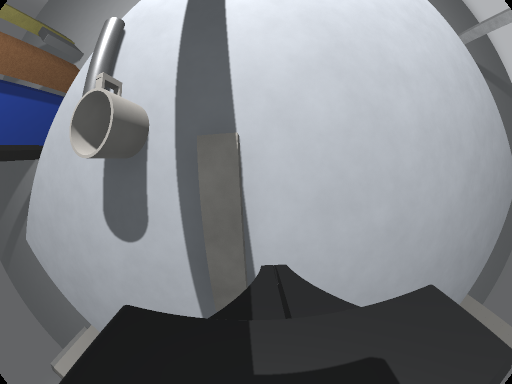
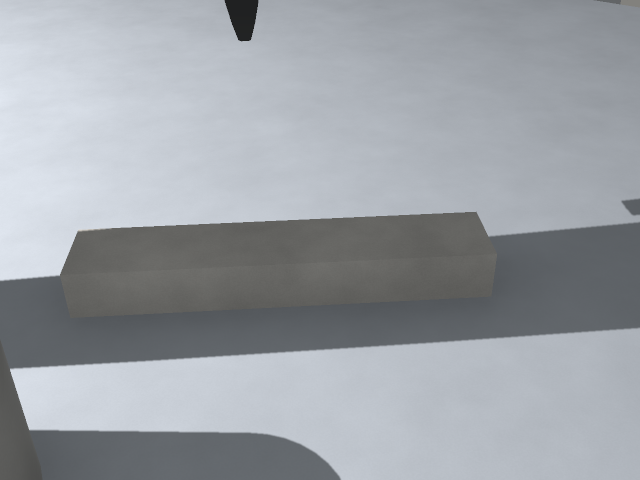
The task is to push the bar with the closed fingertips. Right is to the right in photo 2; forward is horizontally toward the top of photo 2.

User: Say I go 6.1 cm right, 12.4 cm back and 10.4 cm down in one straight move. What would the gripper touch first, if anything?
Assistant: Nothing
